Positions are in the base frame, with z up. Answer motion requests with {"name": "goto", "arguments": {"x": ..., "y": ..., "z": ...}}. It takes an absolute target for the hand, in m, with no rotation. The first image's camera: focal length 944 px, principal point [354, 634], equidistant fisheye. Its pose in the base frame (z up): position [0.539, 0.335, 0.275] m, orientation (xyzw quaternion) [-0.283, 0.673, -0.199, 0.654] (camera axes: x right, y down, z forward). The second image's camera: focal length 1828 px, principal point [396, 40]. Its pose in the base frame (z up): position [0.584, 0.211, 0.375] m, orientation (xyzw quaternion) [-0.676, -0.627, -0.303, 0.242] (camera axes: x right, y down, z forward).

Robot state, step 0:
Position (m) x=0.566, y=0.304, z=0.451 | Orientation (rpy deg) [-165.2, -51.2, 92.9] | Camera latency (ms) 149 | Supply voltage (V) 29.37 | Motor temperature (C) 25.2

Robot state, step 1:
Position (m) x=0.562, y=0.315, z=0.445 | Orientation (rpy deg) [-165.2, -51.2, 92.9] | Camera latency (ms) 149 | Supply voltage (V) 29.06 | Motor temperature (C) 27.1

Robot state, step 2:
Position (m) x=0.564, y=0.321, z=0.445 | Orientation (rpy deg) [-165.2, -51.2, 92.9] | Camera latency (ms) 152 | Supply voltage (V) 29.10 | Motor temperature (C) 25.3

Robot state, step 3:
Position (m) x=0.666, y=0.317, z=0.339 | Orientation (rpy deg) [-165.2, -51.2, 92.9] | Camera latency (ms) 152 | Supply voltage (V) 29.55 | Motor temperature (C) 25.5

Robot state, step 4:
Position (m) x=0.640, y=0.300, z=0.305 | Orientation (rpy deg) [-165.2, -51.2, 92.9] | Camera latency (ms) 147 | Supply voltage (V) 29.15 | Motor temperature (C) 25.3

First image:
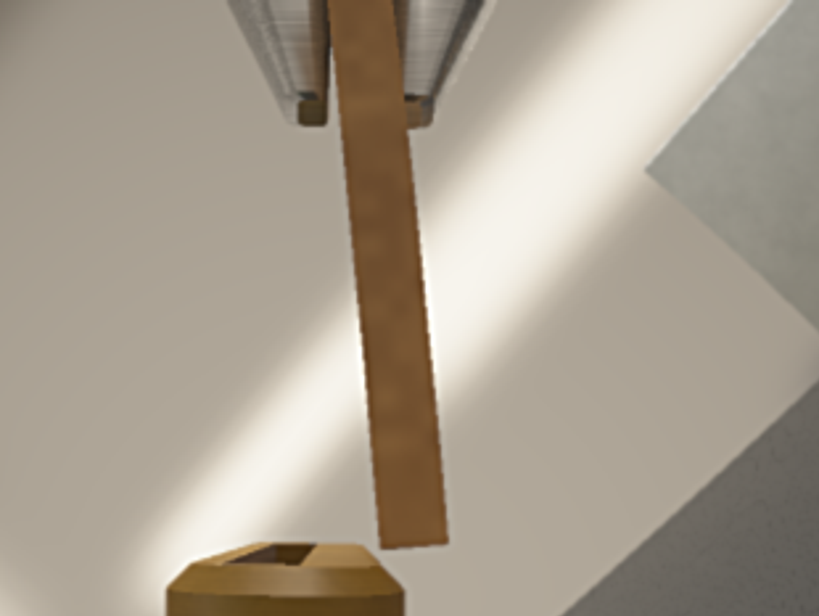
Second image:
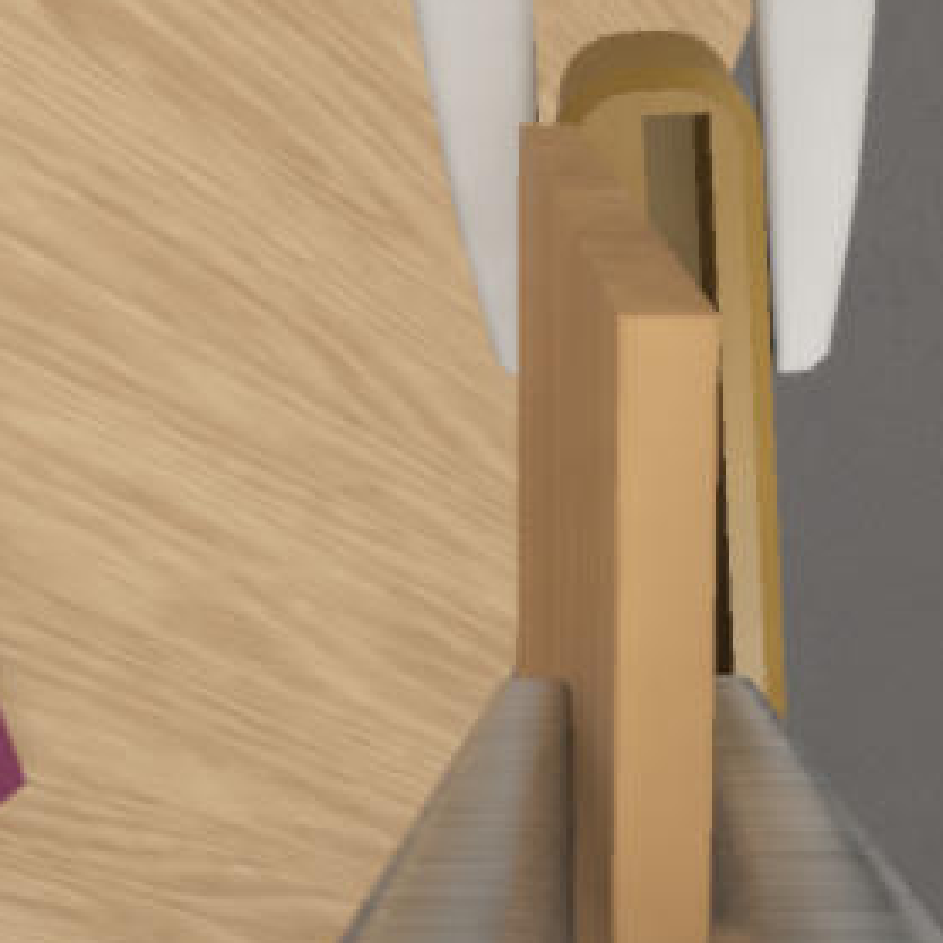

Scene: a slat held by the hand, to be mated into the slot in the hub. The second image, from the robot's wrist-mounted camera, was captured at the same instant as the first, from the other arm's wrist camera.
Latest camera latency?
147 ms
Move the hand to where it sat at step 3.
{"name": "goto", "arguments": {"x": 0.666, "y": 0.317, "z": 0.339}}
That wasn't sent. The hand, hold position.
{"name": "goto", "arguments": {"x": 0.640, "y": 0.300, "z": 0.305}}
